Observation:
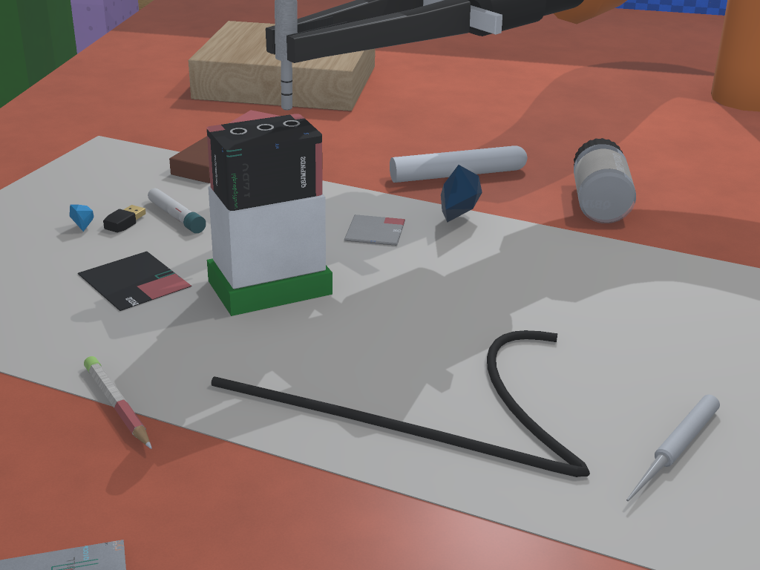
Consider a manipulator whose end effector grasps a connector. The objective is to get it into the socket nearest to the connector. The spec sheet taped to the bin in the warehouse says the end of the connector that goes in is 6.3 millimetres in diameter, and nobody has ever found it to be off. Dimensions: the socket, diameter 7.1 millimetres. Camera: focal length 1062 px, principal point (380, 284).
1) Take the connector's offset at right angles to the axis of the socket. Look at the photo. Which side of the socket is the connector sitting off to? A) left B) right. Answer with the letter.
A
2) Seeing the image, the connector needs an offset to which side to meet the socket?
The right
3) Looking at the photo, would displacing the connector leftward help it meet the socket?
No
